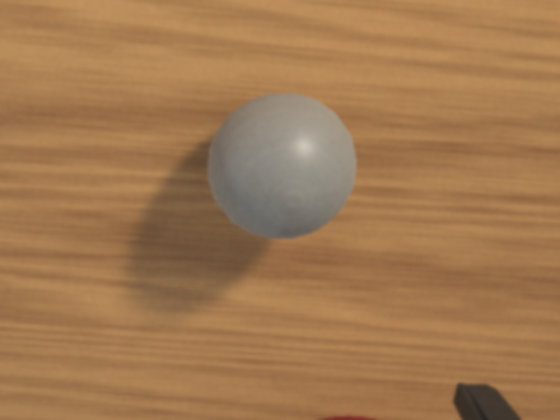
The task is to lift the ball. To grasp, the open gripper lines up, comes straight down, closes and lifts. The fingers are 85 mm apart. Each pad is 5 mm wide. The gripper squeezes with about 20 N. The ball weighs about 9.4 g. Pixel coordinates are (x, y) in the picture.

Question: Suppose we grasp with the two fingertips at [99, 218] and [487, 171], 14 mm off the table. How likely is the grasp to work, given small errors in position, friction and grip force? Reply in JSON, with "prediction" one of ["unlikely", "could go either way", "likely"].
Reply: {"prediction": "could go either way"}
